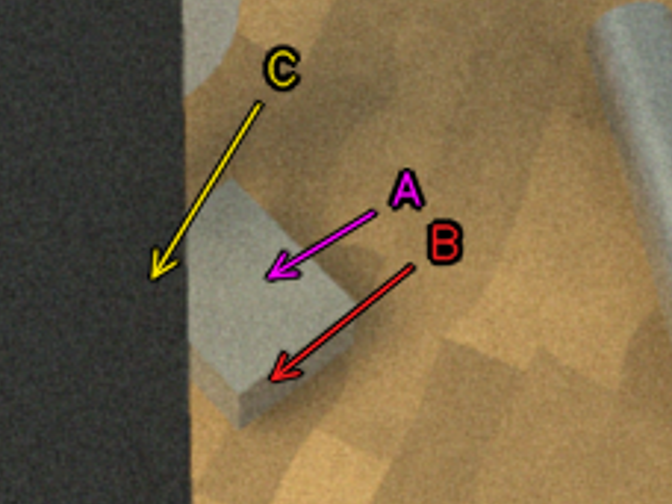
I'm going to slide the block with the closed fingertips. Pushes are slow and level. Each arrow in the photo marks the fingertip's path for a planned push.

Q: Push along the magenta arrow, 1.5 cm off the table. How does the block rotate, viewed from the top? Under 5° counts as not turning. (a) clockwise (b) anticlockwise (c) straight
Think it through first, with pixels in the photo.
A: The push goes from [373, 213] to [270, 276].
In the photo, it goes mostly left.
The center of mass is at [235, 303]. Projected to the push's height, it's at [235, 298].
The push's line passes through the center of mass.
Pushing left, through the center of mass, slides it with almost no turn.
Answer: c
